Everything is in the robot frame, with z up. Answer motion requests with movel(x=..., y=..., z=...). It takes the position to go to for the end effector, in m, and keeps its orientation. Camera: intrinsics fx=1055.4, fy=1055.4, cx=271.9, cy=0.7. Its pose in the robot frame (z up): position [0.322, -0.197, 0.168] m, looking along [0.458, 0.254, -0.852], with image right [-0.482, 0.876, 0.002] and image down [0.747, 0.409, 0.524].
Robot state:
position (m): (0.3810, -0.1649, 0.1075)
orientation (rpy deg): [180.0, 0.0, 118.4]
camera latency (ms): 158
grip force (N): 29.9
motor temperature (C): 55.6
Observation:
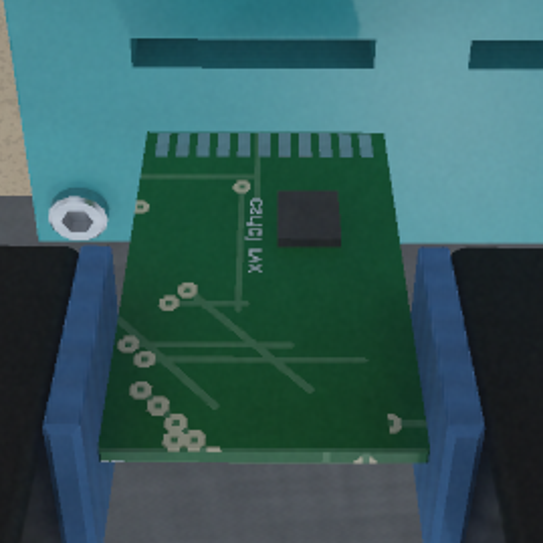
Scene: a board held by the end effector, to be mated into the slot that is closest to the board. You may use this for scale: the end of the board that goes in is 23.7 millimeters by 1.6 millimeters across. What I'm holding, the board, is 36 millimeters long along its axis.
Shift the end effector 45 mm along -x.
movel(x=0.3360, y=-0.1649, z=0.1075)
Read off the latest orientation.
[180.0, 0.0, 118.4]
